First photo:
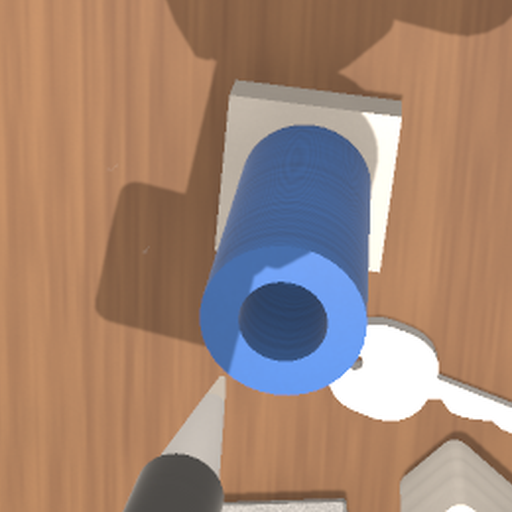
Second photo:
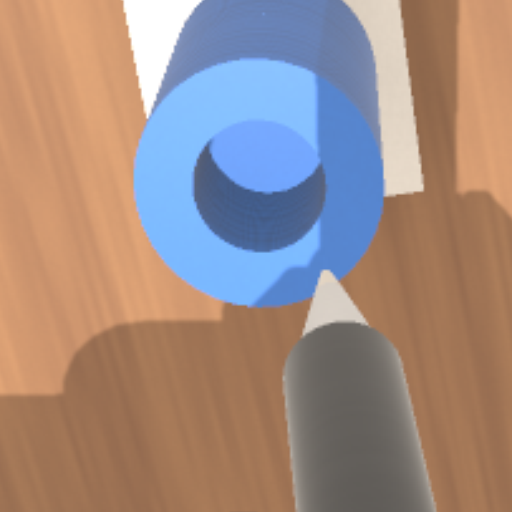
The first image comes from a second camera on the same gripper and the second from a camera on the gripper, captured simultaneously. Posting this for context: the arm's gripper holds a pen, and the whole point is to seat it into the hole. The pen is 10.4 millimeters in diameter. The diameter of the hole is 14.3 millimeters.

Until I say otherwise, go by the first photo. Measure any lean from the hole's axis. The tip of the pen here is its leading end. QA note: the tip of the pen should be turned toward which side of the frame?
Left
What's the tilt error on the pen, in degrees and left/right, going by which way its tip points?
4° right
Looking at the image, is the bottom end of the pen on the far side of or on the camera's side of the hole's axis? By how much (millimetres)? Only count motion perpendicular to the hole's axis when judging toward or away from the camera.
Camera's side, 3 mm
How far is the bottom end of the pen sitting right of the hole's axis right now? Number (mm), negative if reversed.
-7
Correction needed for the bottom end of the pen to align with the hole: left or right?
Right
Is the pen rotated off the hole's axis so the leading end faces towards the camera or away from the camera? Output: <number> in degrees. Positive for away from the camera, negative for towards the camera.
3
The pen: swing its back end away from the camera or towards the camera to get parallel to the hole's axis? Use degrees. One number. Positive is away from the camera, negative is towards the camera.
3
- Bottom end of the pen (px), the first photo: [222, 379]
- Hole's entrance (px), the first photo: [283, 322]
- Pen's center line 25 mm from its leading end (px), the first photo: [178, 497]
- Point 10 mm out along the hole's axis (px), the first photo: [276, 359]
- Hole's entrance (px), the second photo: [259, 187]
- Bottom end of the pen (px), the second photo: [326, 274]
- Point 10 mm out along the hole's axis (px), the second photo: [255, 214]
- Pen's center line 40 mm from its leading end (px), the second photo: [357, 460]
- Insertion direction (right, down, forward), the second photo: [-0.03, -0.49, 0.87]
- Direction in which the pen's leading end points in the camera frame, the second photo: [-0.10, -0.53, 0.84]
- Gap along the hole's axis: 22 mm
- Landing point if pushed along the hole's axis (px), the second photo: [327, 210]
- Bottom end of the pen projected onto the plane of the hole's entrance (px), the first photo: [242, 296]
